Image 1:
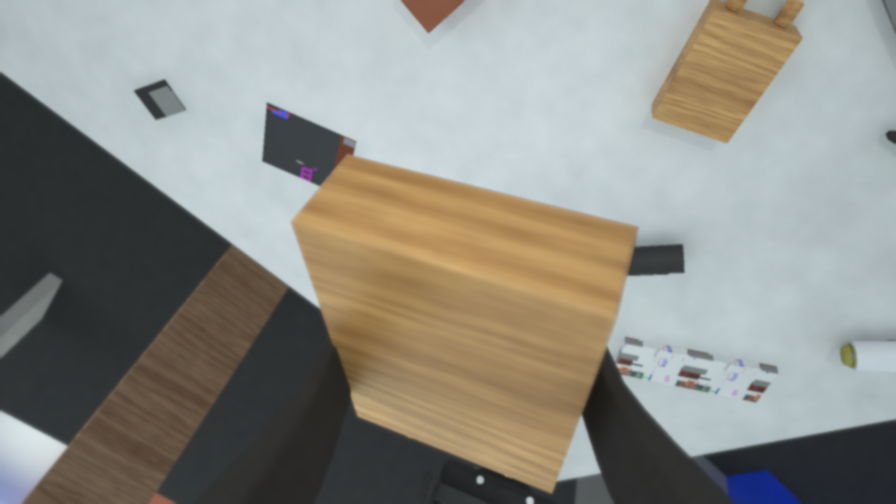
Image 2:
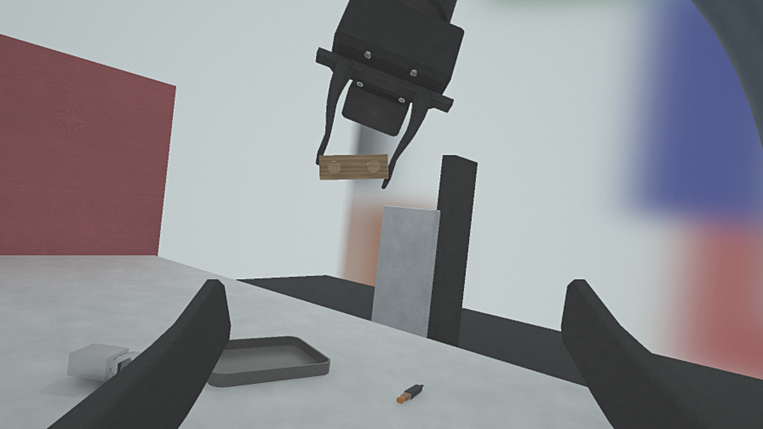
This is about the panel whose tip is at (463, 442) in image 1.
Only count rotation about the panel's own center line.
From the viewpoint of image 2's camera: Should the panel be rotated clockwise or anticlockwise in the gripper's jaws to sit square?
Clockwise
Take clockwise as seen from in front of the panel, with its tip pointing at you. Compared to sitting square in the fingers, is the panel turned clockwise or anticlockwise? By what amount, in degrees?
21° anticlockwise
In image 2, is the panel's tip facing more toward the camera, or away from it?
Toward
